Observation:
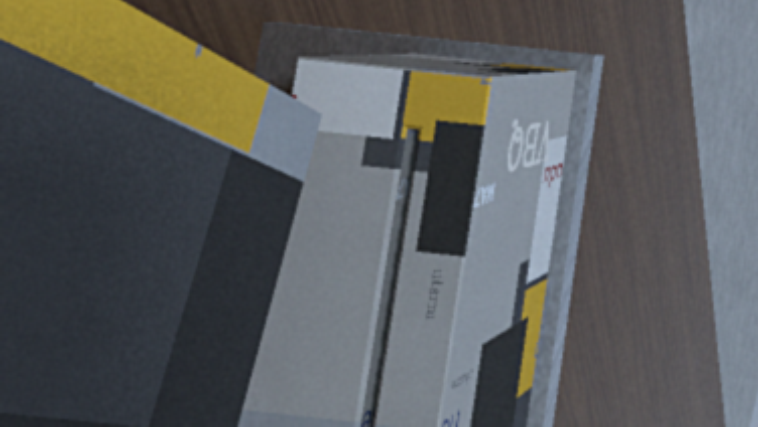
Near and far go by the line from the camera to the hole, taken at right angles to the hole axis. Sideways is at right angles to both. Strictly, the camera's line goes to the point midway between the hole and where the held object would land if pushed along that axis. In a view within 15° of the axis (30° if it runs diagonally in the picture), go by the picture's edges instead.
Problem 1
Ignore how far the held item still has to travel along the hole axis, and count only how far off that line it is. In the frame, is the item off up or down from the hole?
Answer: up
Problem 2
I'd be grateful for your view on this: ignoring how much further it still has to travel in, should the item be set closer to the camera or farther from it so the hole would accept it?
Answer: closer
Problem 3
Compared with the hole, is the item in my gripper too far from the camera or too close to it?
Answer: It's too far from the camera.
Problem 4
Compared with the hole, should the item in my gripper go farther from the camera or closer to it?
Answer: It should go closer to the camera.
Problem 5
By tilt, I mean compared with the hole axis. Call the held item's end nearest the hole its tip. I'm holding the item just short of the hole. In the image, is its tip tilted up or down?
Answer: Down
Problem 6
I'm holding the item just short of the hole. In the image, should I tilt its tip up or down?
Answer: Up
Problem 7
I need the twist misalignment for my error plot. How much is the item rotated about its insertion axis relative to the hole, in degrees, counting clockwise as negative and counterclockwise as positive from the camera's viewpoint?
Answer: 6°
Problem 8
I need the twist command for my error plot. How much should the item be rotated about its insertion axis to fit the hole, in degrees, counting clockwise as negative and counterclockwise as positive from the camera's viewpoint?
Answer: -6°
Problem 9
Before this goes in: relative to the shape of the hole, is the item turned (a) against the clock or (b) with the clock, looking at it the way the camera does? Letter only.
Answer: a
